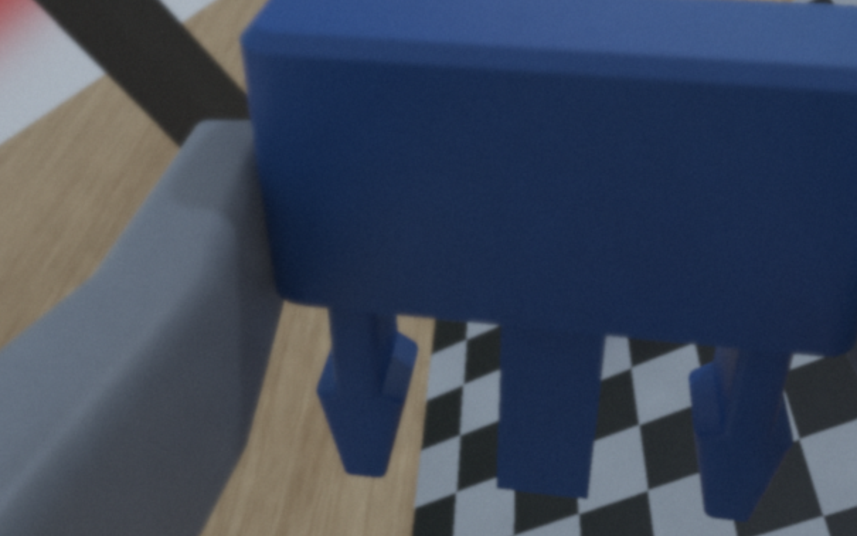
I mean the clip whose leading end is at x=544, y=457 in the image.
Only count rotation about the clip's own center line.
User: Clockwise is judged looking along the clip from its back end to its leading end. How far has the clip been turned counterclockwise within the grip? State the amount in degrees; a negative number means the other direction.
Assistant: -8
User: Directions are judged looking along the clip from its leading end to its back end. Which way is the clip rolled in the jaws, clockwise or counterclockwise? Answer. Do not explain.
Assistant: Counterclockwise
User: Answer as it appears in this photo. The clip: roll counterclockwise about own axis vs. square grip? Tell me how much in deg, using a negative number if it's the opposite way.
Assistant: -8
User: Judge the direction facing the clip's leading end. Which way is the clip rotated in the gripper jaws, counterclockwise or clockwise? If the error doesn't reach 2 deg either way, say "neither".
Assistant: Counterclockwise
